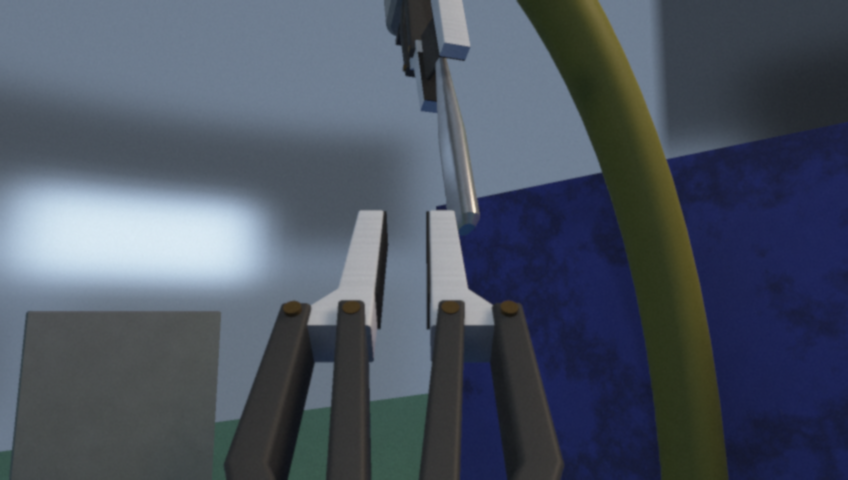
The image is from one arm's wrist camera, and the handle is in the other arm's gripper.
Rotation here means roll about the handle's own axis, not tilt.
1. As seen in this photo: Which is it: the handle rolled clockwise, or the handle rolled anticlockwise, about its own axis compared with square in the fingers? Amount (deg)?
Clockwise, 14 degrees
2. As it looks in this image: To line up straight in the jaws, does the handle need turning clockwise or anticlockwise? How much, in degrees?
Anticlockwise, 14 degrees
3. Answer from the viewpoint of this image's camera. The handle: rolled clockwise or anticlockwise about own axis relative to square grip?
Clockwise
